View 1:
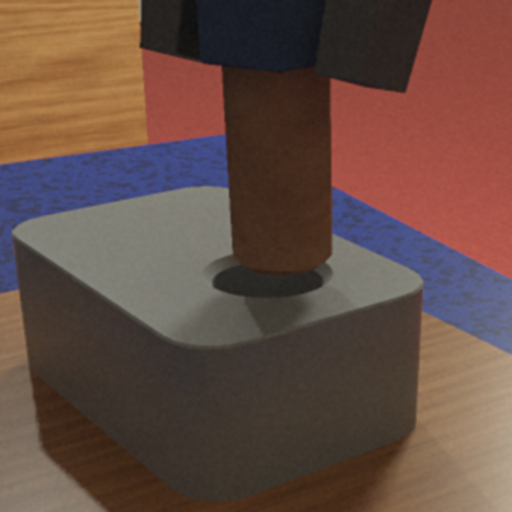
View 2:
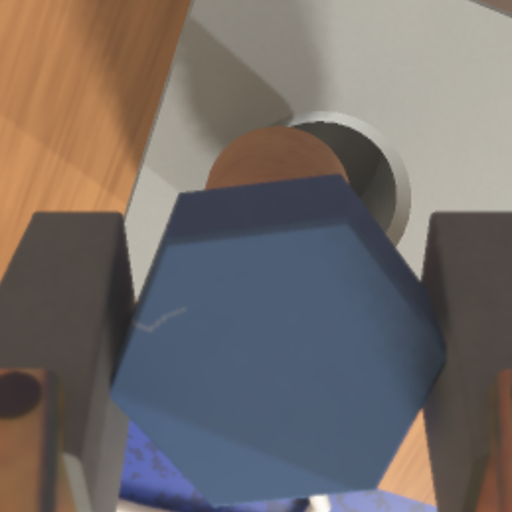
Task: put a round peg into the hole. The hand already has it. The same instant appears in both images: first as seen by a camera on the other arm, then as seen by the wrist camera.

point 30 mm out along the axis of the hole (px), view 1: (265, 129)
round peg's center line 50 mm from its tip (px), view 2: (276, 348)

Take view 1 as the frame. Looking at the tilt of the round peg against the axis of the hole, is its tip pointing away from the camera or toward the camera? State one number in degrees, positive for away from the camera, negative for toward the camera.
2

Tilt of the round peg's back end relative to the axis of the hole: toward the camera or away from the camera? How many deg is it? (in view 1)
toward, 2°
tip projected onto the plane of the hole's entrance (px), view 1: (283, 283)
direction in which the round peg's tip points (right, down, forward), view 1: [0.01, 0.85, 0.52]
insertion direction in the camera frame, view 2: [0.00, -0.47, 0.88]
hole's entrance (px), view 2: (318, 204)

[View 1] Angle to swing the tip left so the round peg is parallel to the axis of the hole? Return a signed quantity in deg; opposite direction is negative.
1
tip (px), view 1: (282, 258)

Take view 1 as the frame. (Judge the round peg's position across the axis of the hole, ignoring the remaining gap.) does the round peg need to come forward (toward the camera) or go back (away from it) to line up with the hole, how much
back, 6.1 mm

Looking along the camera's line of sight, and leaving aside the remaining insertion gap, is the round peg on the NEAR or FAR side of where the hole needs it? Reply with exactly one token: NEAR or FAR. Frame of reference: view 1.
NEAR
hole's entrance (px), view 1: (267, 272)
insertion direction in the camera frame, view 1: [-0.01, 0.87, 0.49]
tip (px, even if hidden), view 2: (277, 195)
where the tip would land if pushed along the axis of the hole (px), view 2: (277, 183)
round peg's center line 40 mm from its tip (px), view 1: (275, 57)
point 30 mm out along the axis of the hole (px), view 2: (328, 287)

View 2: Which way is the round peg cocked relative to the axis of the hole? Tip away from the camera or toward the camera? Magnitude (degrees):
away, 2°
